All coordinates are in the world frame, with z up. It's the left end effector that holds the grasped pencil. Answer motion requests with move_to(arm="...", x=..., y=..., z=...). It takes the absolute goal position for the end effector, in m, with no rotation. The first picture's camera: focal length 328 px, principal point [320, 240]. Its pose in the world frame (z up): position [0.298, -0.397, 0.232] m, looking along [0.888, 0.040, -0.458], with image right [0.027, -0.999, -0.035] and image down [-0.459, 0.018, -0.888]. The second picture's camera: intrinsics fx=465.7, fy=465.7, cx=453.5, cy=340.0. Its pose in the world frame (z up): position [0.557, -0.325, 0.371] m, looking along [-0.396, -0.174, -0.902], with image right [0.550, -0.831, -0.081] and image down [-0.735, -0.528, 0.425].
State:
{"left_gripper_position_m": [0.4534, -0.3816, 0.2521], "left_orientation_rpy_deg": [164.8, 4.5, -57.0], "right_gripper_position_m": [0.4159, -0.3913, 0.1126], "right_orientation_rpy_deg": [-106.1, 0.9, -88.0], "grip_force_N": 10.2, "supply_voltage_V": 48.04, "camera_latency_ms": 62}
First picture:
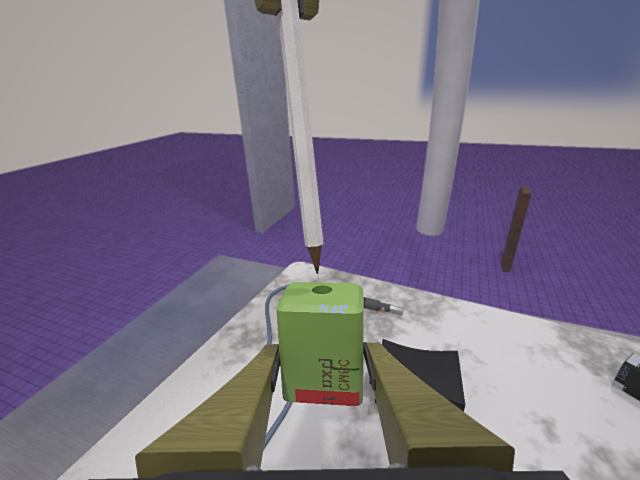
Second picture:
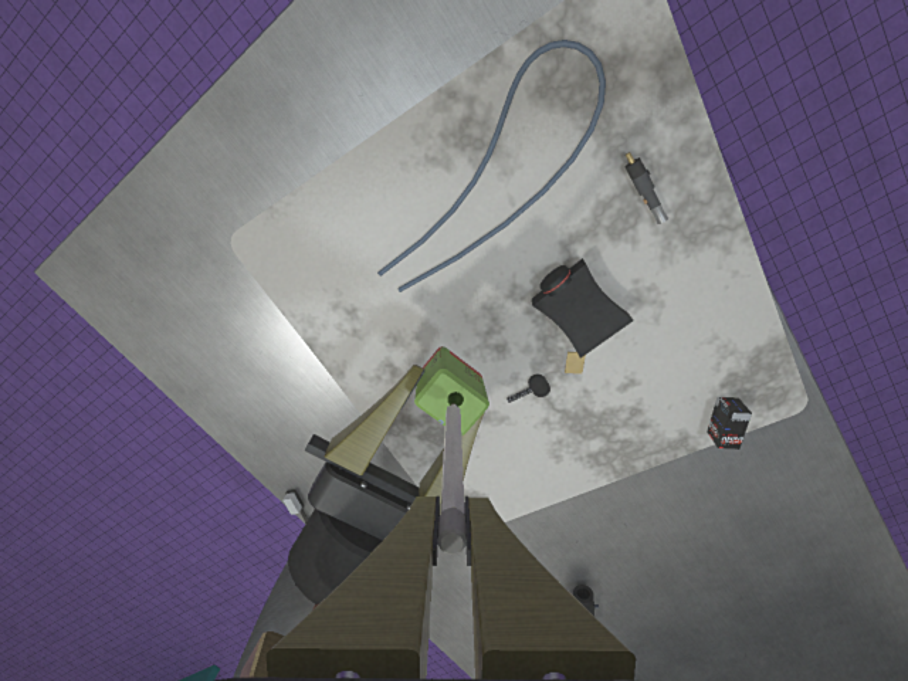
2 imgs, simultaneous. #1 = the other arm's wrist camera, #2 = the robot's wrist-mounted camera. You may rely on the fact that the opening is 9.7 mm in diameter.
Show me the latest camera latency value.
62 ms
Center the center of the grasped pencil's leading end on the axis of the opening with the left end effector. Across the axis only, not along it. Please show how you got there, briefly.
Now at [0.4534, -0.3816, 0.2521]
Move by [0.0001, -0.0019, 0.0000]
x: 0.4534 + 0.0001 = 0.4535
y: -0.3816 - 0.0019 = -0.3835
z: 0.2521 + 0.0000 = 0.2521
So: move_to(arm="left", x=0.4535, y=-0.3835, z=0.2521)
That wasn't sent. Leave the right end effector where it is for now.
move_to(arm="right", x=0.4159, y=-0.3913, z=0.1126)
